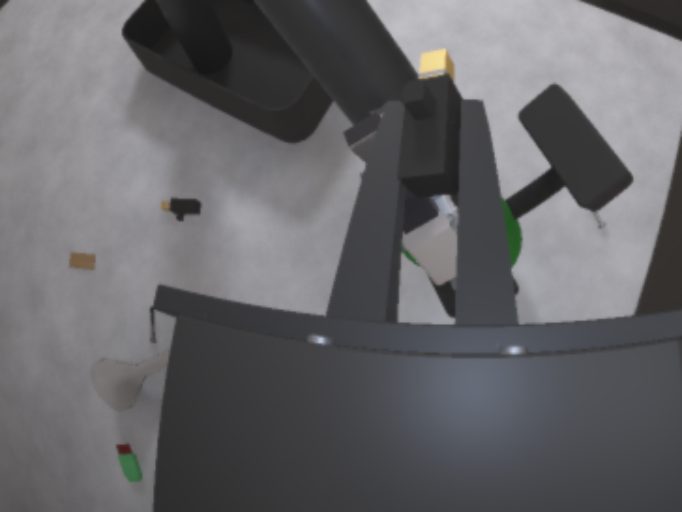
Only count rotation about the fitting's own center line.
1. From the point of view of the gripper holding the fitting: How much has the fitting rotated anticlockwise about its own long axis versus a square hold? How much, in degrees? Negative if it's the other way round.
16

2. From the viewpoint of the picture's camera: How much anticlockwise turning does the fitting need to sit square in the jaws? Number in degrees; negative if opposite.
-16
